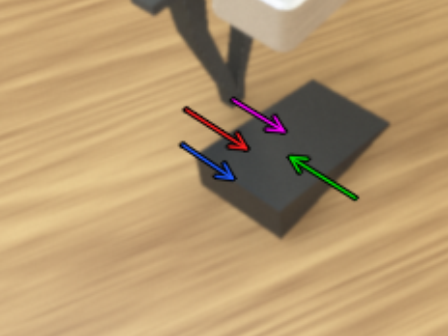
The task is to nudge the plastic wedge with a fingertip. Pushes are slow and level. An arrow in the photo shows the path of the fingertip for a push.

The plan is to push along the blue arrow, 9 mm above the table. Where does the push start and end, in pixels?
From [182, 144] to [232, 178]

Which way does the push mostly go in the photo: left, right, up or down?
right

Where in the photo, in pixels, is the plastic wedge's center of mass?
[283, 158]

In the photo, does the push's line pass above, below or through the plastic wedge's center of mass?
Below it

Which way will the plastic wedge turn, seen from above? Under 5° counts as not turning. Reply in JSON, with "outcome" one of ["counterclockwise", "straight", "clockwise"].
{"outcome": "counterclockwise"}
